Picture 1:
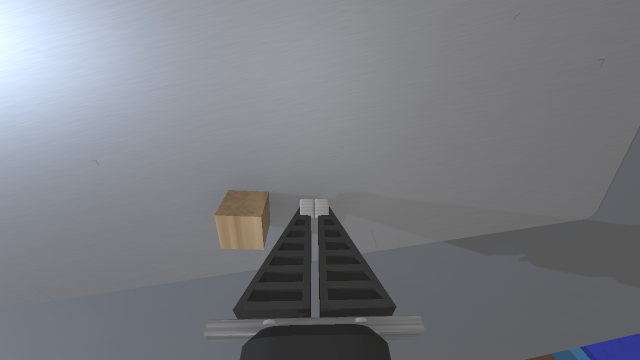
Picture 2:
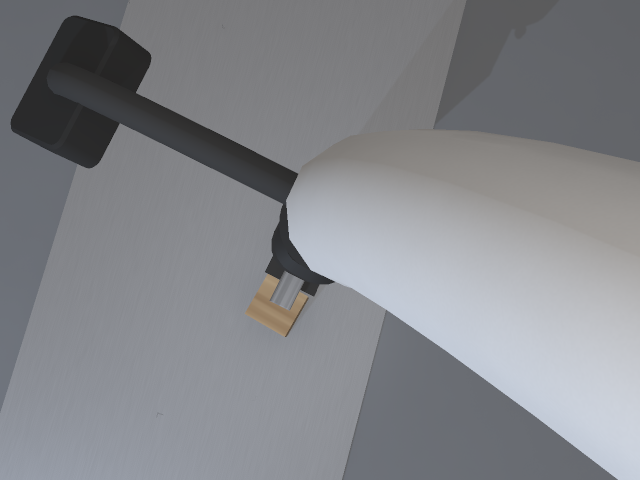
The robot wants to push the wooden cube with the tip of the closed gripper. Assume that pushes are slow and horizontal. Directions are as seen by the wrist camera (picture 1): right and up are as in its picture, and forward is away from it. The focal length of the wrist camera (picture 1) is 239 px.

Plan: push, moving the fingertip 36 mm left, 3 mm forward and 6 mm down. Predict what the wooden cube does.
It slides along with almost no turn.
